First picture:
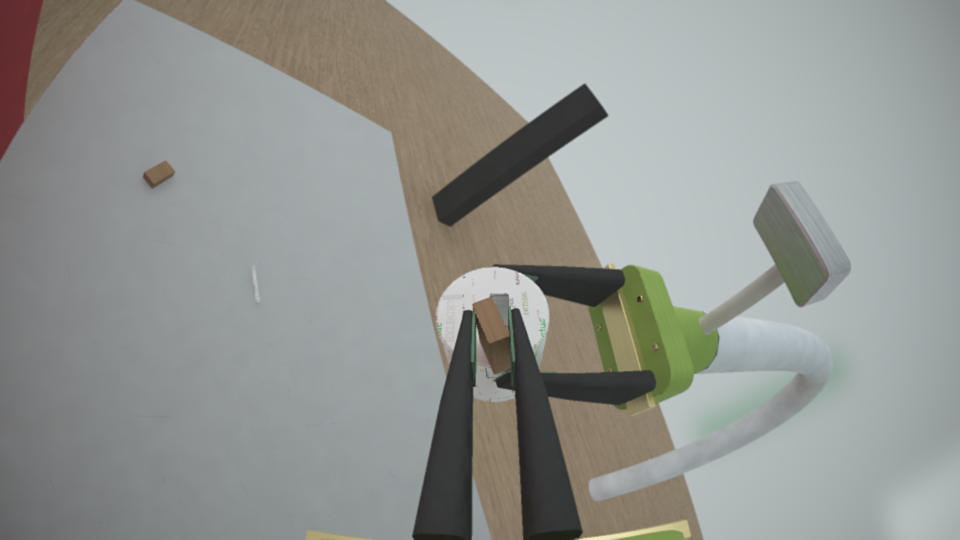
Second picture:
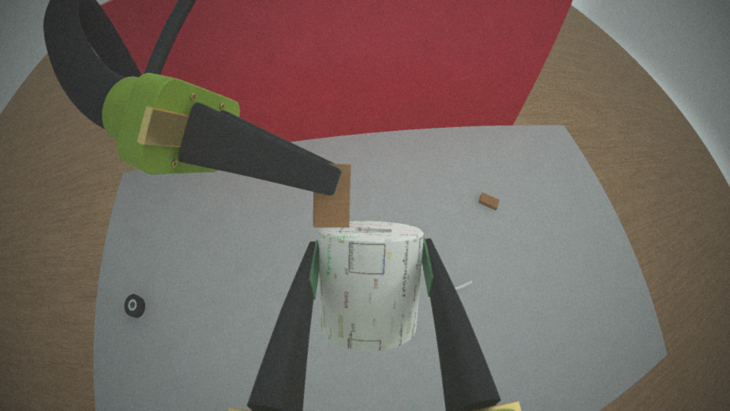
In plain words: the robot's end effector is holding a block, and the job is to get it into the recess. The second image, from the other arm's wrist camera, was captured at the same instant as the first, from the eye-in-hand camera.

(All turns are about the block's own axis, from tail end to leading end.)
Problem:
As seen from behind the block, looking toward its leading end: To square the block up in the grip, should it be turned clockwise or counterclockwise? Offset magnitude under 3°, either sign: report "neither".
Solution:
clockwise
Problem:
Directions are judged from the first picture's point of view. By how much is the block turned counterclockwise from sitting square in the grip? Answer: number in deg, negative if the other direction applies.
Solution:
20
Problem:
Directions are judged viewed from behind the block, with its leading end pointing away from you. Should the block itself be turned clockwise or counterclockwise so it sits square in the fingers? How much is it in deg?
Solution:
clockwise, 20°
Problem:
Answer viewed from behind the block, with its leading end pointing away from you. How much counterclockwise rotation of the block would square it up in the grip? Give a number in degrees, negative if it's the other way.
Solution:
-20
